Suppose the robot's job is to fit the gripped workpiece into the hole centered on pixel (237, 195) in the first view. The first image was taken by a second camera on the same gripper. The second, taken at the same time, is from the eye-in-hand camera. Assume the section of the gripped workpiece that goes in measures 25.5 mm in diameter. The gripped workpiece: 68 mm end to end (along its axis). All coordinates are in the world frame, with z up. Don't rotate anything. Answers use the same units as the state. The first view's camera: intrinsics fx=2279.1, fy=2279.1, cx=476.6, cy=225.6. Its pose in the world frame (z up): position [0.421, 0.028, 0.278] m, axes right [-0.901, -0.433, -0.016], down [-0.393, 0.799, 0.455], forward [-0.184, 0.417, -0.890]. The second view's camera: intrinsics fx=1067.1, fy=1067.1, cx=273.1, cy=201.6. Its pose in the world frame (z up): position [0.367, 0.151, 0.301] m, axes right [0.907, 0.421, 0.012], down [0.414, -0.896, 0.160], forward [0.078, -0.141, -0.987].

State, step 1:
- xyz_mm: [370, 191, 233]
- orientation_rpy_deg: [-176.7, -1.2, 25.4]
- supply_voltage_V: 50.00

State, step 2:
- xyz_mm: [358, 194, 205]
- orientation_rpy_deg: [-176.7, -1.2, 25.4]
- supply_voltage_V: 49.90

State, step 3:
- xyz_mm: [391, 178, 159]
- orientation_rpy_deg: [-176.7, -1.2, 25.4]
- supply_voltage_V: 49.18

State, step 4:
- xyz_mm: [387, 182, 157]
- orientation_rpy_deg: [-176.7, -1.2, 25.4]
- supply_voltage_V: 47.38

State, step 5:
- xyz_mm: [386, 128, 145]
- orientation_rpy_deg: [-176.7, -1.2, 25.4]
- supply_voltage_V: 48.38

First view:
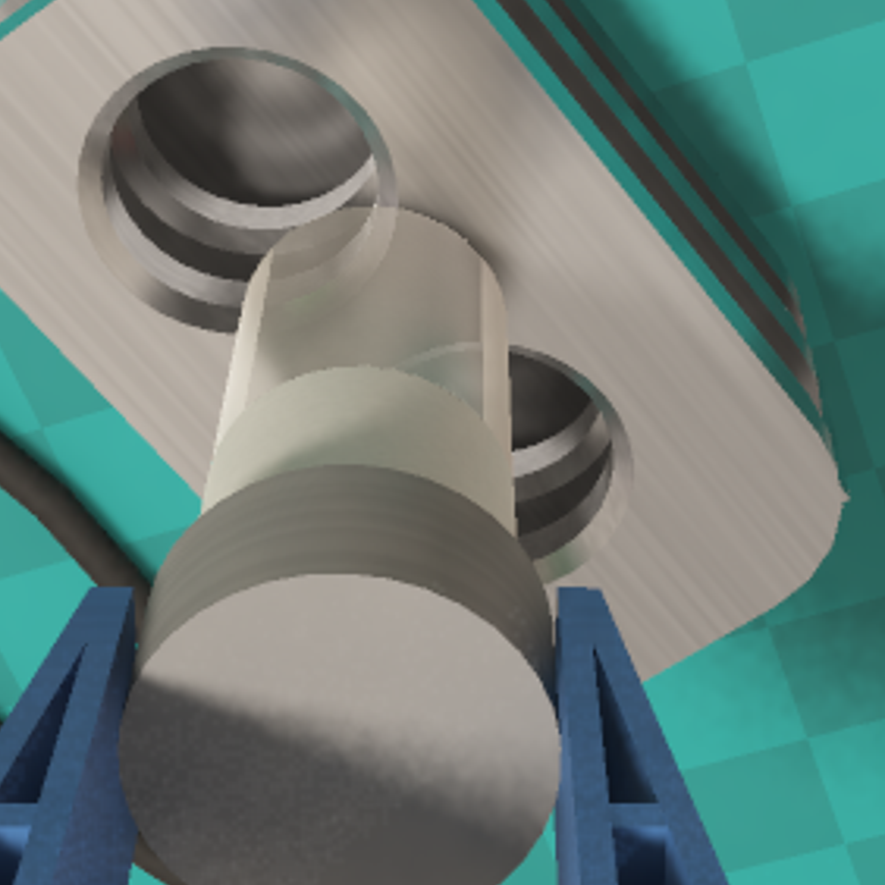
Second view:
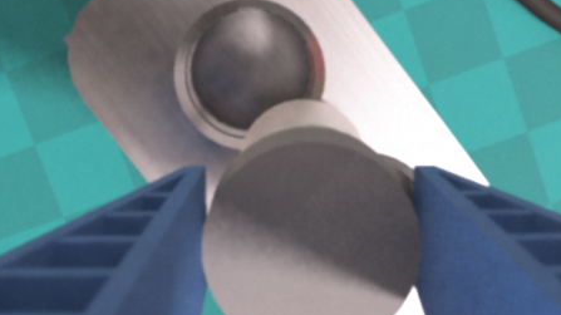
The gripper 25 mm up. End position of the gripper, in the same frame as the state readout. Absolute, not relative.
[386, 128, 170]
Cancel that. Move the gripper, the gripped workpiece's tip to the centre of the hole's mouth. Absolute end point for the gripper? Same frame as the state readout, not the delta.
[403, 122, 144]
